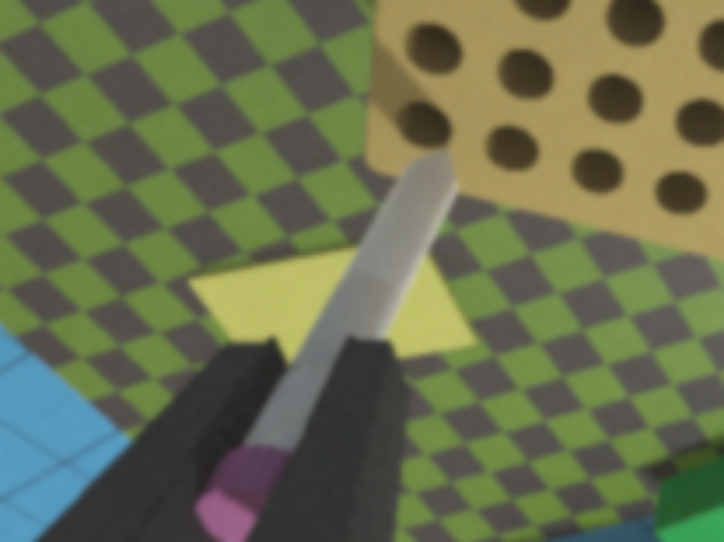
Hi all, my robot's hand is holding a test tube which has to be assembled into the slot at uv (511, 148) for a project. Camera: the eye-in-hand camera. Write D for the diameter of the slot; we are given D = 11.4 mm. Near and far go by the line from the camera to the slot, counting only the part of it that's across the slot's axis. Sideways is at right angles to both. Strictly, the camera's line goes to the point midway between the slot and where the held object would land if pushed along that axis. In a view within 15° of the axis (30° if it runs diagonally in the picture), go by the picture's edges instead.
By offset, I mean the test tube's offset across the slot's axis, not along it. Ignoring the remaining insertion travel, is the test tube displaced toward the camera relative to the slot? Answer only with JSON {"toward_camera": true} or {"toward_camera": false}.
{"toward_camera": false}

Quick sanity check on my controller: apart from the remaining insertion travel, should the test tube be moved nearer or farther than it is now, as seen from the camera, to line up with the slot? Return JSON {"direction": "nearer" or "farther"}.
{"direction": "nearer"}

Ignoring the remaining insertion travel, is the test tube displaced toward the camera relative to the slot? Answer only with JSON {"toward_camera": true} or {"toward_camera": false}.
{"toward_camera": false}

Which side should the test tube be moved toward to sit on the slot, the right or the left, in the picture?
right

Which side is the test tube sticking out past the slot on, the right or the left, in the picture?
left
